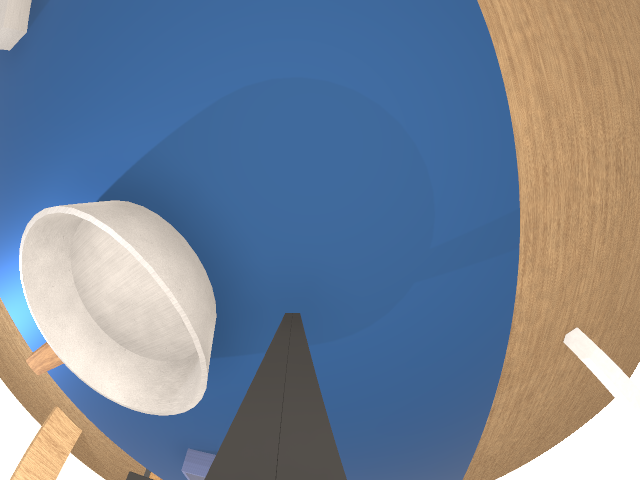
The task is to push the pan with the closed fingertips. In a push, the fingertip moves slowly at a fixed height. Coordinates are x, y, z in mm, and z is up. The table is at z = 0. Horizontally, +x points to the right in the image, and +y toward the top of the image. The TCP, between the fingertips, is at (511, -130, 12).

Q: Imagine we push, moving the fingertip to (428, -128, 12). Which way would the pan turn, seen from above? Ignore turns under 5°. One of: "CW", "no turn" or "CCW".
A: no turn

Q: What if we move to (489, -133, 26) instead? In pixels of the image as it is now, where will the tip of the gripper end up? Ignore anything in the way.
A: (256, 335)
